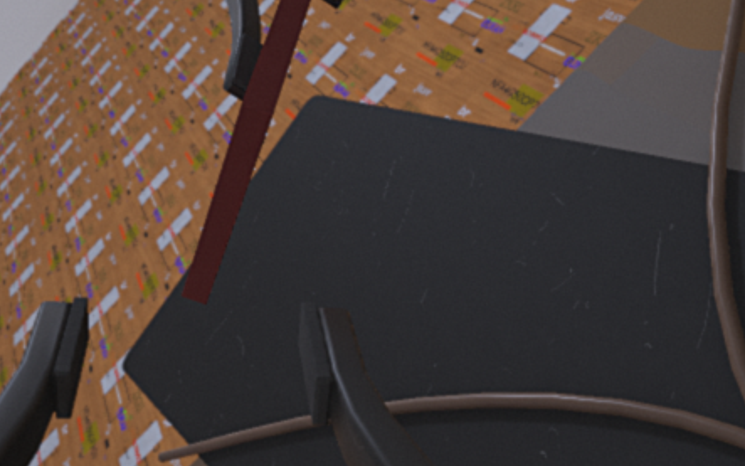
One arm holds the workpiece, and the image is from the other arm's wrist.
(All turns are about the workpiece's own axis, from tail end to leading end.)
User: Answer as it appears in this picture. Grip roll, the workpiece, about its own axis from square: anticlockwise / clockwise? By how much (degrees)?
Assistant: 21° anticlockwise

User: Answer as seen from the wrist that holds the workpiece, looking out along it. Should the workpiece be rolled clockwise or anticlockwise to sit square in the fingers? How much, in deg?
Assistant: 21° anticlockwise

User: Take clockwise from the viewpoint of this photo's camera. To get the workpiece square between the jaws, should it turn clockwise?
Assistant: Yes
